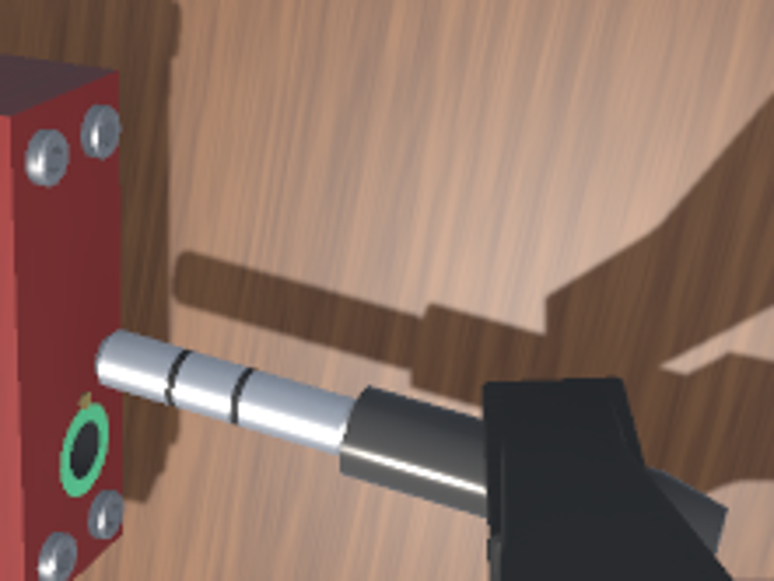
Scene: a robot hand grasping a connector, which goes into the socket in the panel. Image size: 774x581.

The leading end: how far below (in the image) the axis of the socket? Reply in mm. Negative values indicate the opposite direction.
-10.7

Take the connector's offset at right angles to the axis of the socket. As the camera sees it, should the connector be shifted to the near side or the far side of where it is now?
the far side

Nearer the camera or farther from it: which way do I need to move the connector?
Farther from it.

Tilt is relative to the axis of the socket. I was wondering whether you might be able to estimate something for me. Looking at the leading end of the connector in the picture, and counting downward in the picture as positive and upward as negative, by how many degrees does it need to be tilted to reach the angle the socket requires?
+5.3°

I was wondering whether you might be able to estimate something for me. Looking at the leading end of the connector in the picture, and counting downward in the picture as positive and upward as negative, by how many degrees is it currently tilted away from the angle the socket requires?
-5.3°

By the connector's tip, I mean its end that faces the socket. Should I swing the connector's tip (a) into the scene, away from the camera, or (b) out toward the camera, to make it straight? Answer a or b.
a

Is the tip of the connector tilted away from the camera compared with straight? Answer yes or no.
no

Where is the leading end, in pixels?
[105, 355]

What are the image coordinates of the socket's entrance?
[84, 449]

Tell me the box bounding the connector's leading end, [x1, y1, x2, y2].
[95, 335, 115, 374]

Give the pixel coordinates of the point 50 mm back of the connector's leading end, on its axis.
[535, 483]

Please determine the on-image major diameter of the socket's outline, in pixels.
60 px

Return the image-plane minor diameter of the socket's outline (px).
27 px

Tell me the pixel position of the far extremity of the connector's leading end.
[113, 357]

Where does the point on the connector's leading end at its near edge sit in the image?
[97, 353]

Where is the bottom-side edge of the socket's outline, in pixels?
[78, 479]

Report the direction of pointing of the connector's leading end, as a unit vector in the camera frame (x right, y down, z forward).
[-0.94, -0.25, 0.22]

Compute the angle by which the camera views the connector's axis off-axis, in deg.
66.5°

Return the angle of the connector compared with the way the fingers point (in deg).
72.5°

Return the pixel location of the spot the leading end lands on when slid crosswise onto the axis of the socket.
[104, 453]

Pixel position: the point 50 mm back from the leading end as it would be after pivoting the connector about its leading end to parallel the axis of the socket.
[541, 438]

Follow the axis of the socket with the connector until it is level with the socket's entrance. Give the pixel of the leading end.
[85, 351]
